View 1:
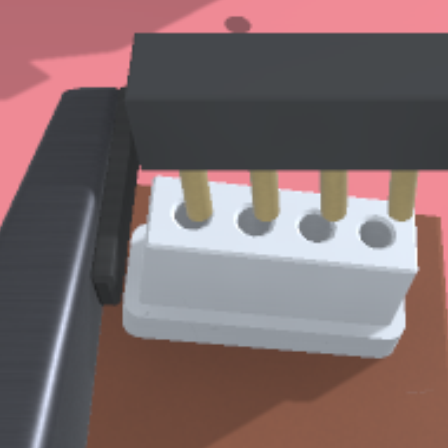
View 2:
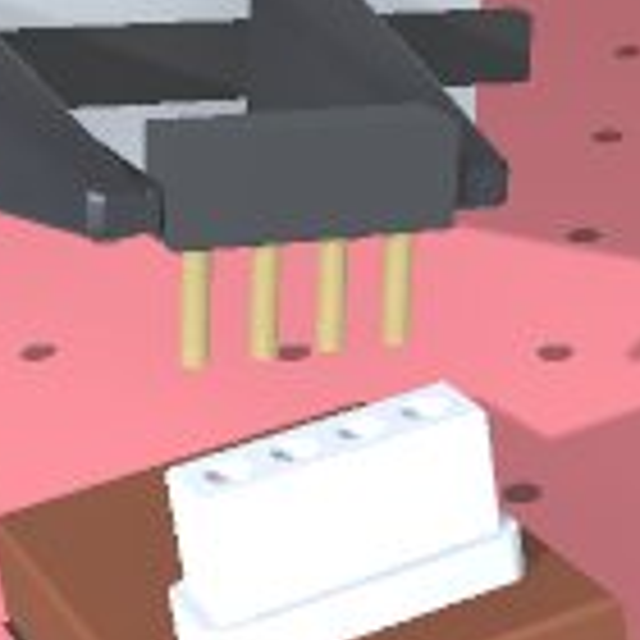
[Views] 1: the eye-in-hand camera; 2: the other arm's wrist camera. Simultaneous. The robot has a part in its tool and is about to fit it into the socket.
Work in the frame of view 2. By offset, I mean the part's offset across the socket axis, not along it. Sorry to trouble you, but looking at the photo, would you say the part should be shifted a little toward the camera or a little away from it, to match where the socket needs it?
toward

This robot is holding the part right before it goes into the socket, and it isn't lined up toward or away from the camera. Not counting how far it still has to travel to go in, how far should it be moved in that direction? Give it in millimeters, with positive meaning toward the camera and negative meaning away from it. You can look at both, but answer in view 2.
+3.8 mm

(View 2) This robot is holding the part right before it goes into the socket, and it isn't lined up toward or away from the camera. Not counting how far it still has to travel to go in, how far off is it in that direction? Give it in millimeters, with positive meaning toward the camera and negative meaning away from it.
-3.8 mm

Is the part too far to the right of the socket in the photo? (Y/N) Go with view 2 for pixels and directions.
N

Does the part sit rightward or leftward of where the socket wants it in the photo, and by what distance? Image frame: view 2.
Leftward, 1.8 mm

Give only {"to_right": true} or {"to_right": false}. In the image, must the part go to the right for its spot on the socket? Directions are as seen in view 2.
{"to_right": true}

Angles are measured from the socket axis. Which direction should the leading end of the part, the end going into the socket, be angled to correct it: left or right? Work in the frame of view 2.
right

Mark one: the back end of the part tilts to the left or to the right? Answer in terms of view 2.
right

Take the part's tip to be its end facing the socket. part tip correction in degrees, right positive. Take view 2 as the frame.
10

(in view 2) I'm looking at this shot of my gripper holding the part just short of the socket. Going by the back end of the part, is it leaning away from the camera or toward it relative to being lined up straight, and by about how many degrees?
Away from the camera, 4°

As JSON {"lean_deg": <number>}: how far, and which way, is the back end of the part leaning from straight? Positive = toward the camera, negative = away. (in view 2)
{"lean_deg": -4}

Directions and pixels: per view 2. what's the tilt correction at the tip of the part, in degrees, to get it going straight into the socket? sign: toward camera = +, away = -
-4°
